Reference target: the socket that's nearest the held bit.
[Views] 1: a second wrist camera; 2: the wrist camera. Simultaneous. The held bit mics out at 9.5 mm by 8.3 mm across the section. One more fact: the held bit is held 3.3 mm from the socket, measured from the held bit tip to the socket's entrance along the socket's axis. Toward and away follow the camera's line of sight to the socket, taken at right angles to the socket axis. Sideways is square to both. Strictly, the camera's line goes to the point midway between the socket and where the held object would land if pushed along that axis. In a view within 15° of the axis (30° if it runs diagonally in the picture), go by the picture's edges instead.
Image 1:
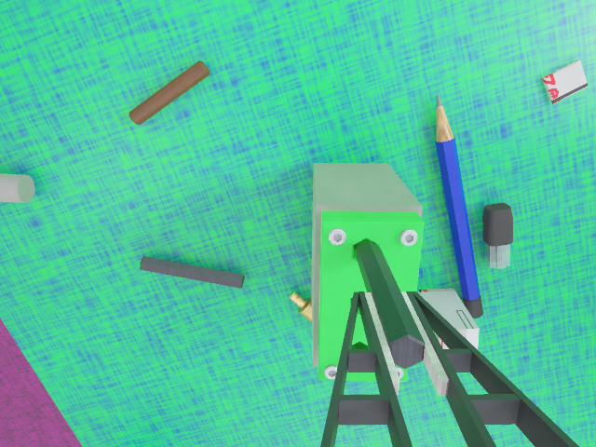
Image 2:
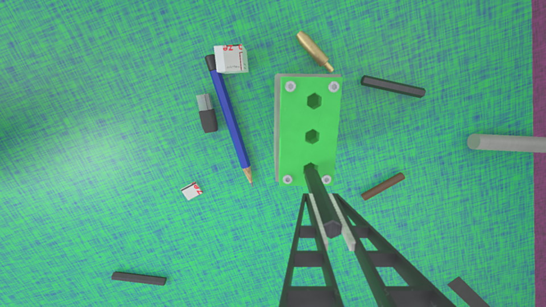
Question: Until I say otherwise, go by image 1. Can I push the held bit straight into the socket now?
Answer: No. Shift the held bit 0.8 mm left and 1.0 mm farther from the camera. Then guide it straight in.
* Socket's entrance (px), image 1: (365, 251)
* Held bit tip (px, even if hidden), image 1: (368, 252)
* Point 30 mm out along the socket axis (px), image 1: (377, 291)
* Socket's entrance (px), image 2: (310, 169)
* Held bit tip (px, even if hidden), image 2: (310, 173)
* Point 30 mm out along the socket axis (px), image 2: (319, 188)
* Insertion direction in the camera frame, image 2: [-0.02, -0.29, 0.96]
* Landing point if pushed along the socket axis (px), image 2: (309, 171)
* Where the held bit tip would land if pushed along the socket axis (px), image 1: (366, 248)
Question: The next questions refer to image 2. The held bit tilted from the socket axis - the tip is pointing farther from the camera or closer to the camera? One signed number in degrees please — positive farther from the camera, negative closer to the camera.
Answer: -1
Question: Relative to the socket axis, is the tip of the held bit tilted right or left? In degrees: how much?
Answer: 1° right
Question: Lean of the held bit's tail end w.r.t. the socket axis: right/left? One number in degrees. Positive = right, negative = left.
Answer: -1
